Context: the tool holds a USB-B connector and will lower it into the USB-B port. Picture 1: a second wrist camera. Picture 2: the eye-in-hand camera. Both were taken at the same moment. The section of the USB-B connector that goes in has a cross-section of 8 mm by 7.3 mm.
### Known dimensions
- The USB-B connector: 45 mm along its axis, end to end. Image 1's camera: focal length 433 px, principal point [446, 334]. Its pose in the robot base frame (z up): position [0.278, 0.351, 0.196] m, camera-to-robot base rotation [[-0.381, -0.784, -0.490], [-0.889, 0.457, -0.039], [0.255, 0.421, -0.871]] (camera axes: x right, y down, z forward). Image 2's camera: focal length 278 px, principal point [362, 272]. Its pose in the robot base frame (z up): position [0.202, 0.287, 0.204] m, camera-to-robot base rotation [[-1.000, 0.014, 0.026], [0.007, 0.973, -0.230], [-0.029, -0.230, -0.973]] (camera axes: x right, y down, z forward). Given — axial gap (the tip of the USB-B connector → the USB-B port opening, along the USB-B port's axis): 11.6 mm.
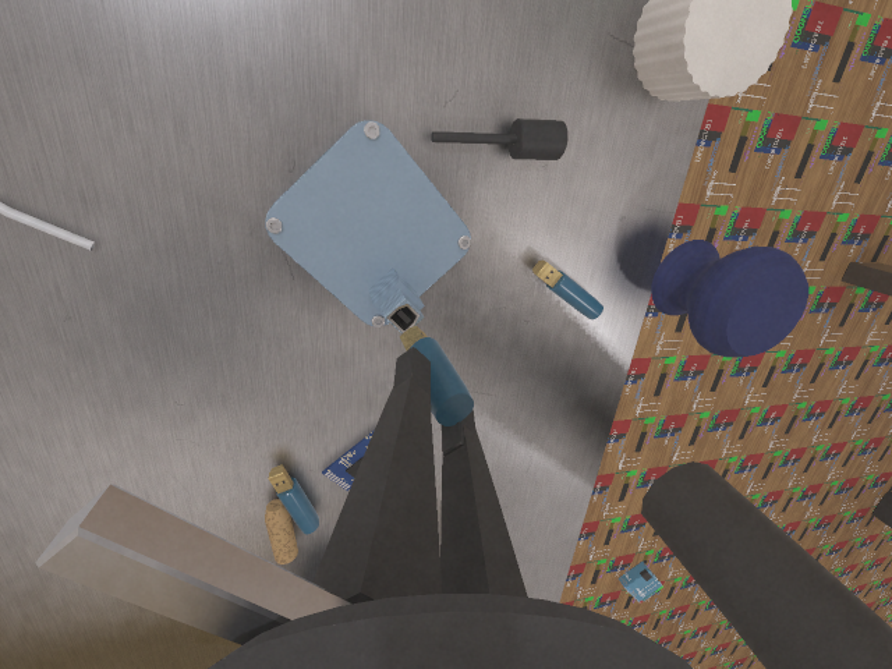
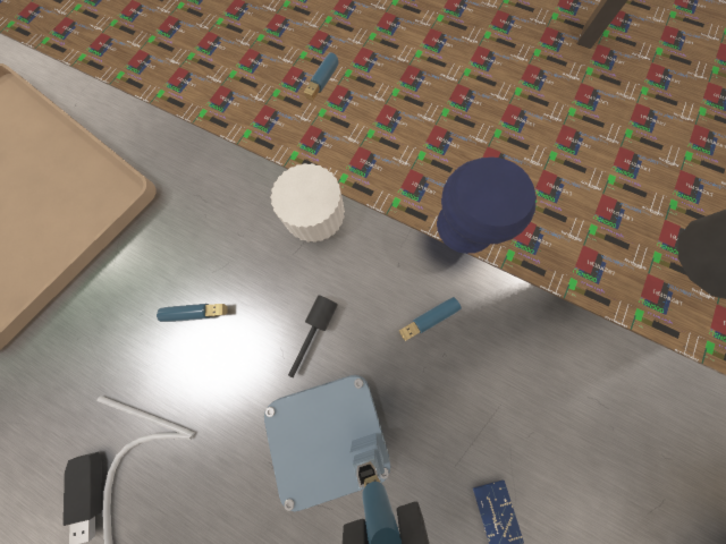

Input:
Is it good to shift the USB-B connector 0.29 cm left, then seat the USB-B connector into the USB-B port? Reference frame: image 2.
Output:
Not yet. Swing the USB-B connector's rear end 5.7° left and 2.6° away from the camera, pivoting on its leading end. Then make that move, and push it straight in.
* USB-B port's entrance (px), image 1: [404, 317]
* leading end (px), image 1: [413, 335]
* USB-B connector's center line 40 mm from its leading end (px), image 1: [449, 400]
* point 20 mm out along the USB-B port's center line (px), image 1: [414, 339]
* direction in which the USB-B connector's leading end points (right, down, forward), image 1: [-0.33, -0.48, 0.81]
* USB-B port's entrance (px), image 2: [366, 473]
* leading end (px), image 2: [372, 485]
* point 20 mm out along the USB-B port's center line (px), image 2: [366, 495]
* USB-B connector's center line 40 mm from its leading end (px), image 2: [385, 540]
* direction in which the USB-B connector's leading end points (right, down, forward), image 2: [-0.07, 0.27, 0.96]
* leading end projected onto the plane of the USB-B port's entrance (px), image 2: [372, 473]
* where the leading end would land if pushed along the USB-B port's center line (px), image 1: [407, 323]

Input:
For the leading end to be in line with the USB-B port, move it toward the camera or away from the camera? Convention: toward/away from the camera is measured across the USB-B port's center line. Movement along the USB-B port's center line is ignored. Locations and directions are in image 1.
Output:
toward

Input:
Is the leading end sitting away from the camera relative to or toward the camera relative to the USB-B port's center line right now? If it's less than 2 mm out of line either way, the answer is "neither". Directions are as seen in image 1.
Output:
away
